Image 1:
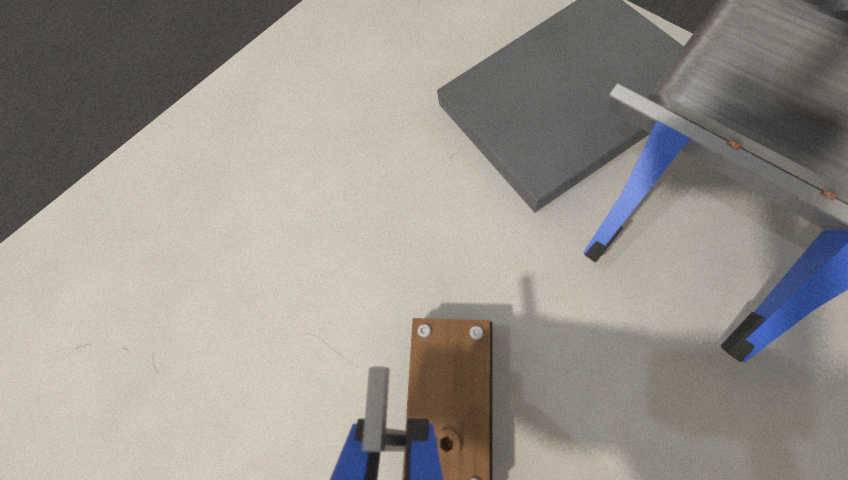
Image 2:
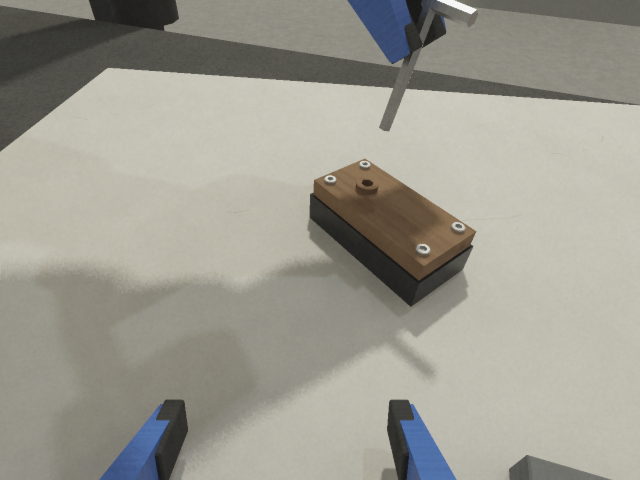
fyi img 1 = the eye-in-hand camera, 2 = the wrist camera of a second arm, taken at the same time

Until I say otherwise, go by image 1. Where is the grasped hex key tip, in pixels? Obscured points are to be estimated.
(432, 442)

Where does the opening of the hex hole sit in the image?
(446, 444)

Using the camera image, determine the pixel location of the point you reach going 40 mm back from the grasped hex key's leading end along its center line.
(384, 439)

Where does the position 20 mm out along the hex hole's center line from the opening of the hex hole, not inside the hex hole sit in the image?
(441, 449)

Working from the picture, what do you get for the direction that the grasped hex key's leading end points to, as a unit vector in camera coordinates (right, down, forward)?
[0.31, 0.43, 0.85]

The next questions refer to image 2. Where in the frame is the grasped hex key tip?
(384, 128)

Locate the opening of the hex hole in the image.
(367, 182)

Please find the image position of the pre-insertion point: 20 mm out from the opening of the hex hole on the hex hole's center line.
(373, 143)

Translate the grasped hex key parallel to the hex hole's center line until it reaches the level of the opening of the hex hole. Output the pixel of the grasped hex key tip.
(374, 183)

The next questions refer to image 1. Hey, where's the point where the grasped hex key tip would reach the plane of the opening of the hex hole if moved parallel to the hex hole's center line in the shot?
(441, 436)

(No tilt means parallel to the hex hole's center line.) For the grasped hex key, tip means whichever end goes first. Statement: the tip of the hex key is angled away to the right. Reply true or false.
true

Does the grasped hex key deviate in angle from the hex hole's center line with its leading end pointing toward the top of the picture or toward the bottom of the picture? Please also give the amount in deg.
down, 5°

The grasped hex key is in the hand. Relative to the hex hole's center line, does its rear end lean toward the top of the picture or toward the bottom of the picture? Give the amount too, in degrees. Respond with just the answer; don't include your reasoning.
up, 5°

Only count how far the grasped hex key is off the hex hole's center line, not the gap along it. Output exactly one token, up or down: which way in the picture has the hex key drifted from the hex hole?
up

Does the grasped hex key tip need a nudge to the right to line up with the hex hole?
yes

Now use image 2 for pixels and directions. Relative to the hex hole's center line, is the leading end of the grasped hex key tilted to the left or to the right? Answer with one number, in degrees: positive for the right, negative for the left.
-10
